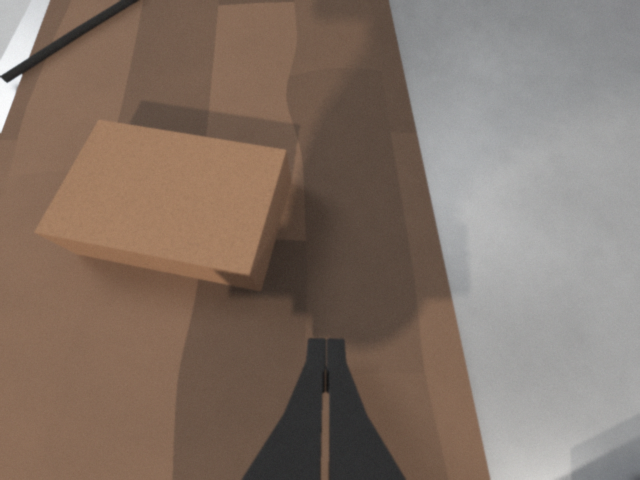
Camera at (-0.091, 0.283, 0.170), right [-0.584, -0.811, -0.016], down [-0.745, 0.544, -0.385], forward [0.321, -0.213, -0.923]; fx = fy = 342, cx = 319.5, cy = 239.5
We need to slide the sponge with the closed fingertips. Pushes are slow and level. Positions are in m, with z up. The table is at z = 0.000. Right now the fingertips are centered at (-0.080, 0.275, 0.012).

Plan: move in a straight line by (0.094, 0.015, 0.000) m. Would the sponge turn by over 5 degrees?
No.

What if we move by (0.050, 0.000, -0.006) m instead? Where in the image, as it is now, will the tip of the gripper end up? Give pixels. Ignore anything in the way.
(268, 266)

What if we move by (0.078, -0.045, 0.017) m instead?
(306, 156)
